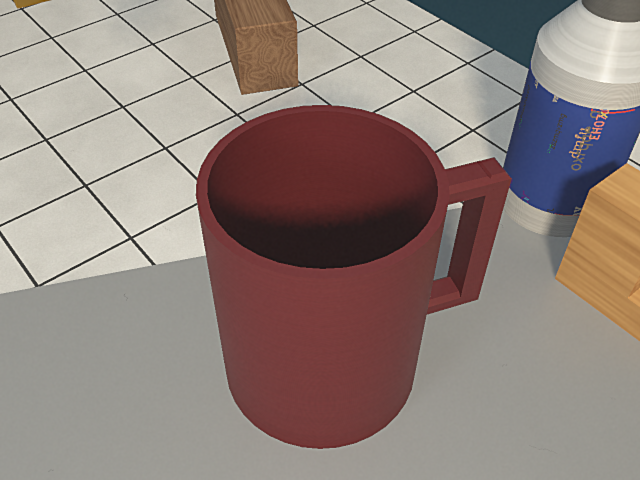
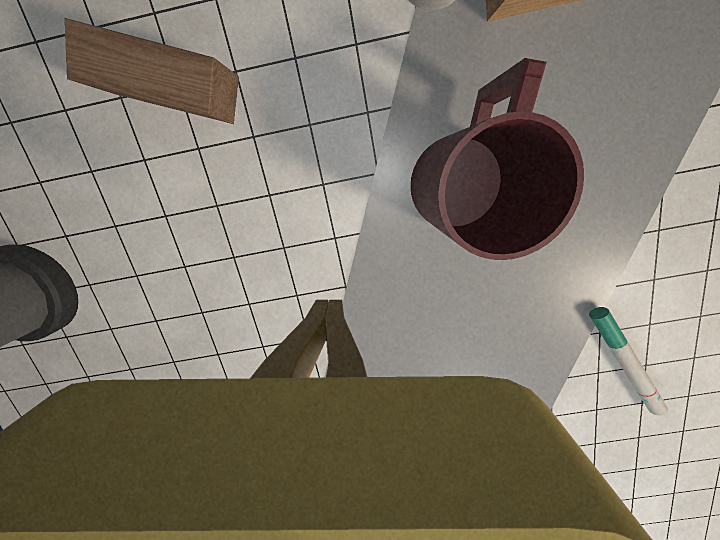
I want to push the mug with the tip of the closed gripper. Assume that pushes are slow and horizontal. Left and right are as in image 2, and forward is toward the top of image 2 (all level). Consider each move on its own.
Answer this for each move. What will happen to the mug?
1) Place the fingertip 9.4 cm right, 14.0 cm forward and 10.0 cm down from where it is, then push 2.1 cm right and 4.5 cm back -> It slides, and turns clockwise by about 20° (seen from above).
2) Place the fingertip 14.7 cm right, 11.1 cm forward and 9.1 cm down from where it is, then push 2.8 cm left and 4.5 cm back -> It slides, and turns clockwise by about 15° (seen from above).
